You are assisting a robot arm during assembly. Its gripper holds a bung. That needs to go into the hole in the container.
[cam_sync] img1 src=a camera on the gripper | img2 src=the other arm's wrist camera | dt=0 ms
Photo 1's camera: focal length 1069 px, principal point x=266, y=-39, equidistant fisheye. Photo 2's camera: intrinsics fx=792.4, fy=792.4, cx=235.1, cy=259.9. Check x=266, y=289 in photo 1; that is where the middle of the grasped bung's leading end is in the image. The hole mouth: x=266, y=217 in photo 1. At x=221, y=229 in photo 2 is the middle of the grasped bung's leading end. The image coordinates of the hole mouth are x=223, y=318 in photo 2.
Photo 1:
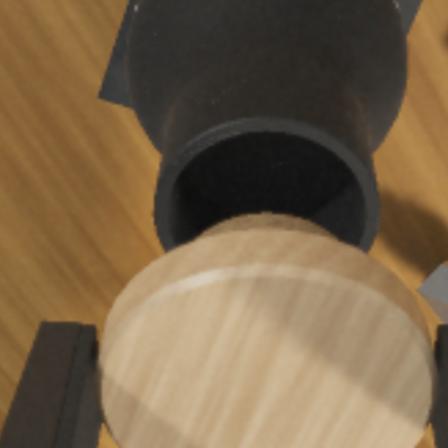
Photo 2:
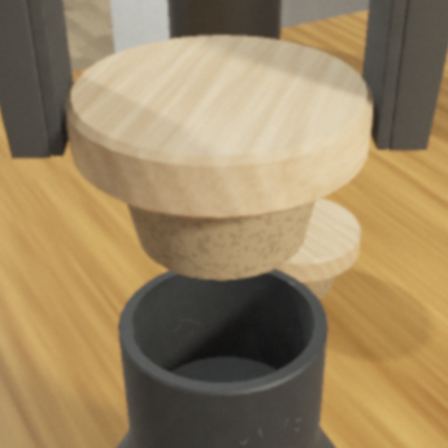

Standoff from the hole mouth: 19.0 mm
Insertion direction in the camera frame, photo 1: [0.00, -0.34, 0.94]
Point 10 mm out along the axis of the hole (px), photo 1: x=266, y=253
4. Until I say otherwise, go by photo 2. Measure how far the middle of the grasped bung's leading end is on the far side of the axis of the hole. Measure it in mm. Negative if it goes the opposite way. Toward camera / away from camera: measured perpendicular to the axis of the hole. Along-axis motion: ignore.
-0.2
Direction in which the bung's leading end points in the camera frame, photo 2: [0.00, 0.82, 0.58]
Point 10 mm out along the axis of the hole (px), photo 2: x=222, y=273
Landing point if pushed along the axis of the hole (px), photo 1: x=266, y=218
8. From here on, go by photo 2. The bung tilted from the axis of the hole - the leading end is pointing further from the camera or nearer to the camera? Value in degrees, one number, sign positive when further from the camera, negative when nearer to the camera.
0
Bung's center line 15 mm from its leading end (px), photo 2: x=220, y=147
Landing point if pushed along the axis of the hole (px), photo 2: x=223, y=319
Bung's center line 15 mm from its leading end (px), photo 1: x=266, y=355
